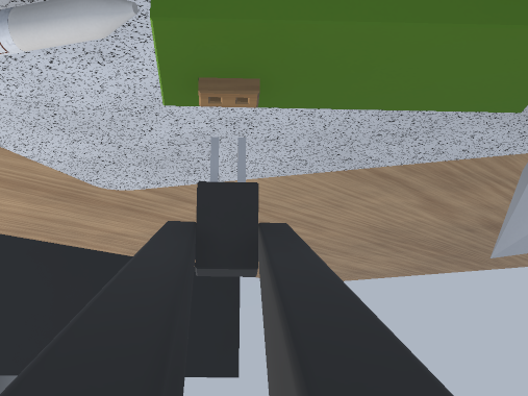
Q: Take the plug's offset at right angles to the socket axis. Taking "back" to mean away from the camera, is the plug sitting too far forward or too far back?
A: too far back
